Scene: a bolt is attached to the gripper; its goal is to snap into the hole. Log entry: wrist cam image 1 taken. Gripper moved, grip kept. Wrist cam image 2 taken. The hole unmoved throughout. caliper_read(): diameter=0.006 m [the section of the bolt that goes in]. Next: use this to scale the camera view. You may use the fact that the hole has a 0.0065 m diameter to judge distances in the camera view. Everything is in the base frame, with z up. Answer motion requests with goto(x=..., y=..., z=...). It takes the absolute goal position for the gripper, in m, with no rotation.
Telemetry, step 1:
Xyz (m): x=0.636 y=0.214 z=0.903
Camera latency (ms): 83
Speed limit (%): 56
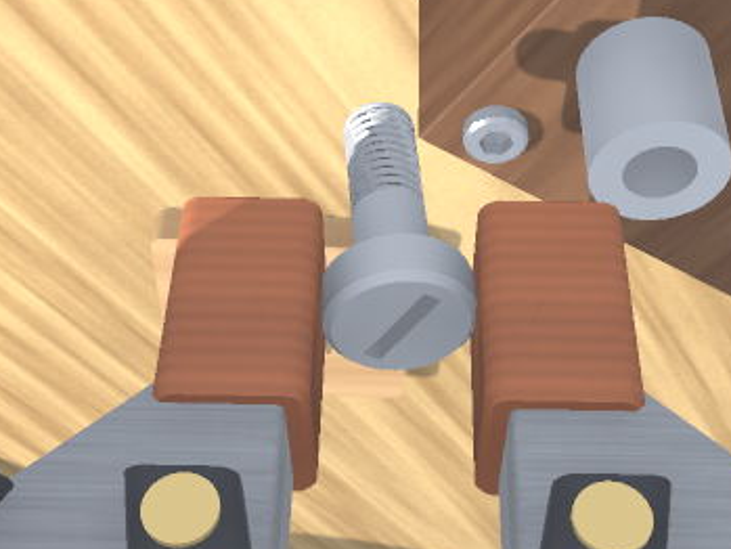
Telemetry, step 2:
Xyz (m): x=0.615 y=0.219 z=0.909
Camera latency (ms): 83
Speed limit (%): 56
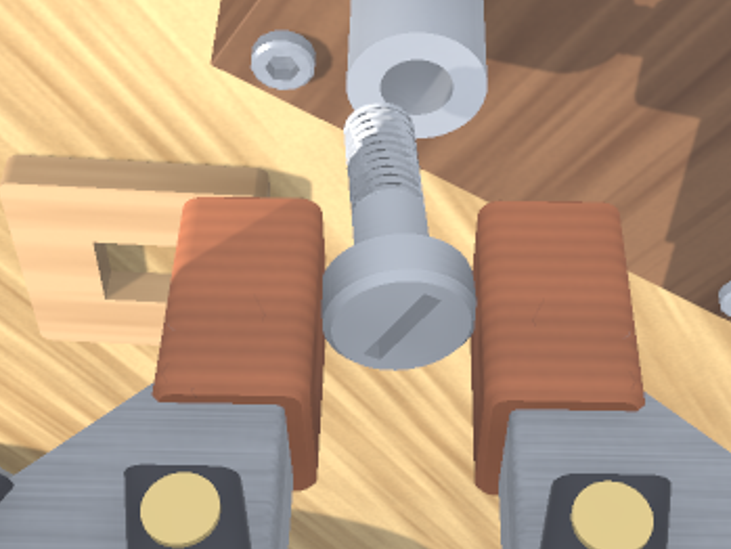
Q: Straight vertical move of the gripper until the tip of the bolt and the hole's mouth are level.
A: goto(x=0.615, y=0.219, z=0.903)
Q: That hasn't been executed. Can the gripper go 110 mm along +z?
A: goto(x=0.615, y=0.219, z=1.019)
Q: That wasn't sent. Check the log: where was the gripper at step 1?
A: x=0.636 y=0.214 z=0.903
